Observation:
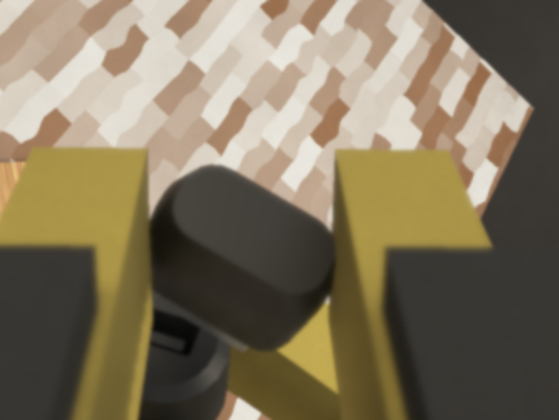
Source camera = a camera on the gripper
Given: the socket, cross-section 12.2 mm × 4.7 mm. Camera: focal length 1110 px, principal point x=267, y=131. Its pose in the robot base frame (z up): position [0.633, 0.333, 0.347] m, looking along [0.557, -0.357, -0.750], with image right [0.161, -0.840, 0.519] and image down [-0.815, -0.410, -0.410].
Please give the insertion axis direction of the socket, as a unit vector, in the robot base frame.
[-0.03, -0.48, -0.88]

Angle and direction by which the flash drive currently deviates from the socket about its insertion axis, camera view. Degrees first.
9° clockwise

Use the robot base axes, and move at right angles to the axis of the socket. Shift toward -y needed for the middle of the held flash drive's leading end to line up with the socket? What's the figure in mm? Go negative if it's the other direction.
-6.4

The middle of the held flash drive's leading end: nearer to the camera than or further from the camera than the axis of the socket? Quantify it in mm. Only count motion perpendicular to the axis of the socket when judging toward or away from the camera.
nearer, 1.9 mm

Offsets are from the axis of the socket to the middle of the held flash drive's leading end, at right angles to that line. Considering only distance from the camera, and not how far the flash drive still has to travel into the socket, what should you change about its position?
Move it farther from the camera

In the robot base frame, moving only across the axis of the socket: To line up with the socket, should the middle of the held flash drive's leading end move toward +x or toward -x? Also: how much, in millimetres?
+x, 0.3 mm

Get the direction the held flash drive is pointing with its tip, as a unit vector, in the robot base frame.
[0.17, -0.33, -0.93]

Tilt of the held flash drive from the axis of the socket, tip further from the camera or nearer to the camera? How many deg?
further, 13 degrees

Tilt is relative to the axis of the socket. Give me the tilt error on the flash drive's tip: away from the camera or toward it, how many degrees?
Away from the camera, 13°

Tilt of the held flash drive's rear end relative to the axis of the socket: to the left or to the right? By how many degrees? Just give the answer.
right, 6 degrees

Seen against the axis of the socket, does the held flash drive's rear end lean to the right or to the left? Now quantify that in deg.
right, 6 degrees

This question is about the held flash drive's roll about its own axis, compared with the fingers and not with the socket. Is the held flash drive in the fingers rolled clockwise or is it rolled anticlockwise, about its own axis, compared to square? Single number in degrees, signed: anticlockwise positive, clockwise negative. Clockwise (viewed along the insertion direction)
-29
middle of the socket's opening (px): x=148, y=325
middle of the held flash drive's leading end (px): x=208, y=310
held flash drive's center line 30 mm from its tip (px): x=251, y=234
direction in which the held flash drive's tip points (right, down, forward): [-0.18, 0.38, 0.91]
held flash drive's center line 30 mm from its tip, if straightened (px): x=213, y=167
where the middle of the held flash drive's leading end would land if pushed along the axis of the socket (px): x=207, y=337
